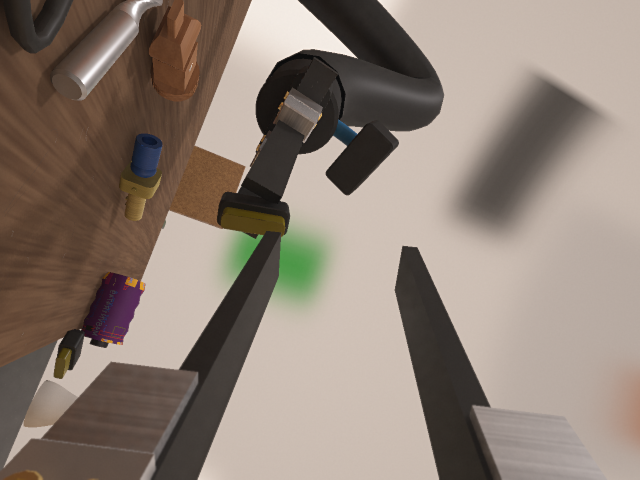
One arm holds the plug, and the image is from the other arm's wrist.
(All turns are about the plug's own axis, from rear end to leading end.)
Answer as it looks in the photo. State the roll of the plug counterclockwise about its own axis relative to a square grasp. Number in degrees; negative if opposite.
18
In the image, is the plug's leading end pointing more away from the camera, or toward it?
Toward
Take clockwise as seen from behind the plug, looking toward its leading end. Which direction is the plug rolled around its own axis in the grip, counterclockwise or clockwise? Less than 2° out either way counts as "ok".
Clockwise
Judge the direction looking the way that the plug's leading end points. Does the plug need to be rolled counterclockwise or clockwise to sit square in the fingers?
Counterclockwise
